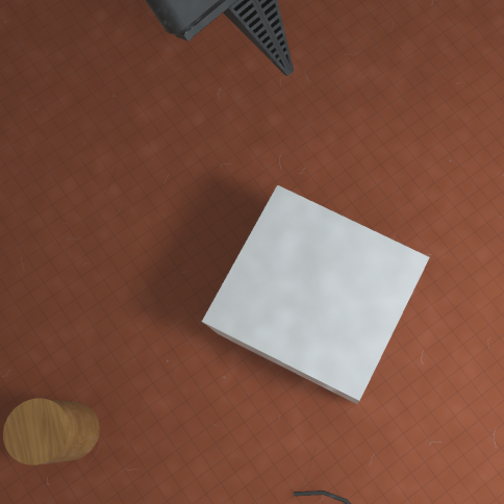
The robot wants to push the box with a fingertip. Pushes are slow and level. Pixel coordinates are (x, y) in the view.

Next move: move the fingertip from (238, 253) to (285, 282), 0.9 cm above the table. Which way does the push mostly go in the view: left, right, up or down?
right

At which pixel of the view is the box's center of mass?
(318, 298)

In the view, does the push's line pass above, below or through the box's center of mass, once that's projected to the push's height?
Through it

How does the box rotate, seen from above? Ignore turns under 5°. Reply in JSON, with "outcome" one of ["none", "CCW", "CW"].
{"outcome": "none"}
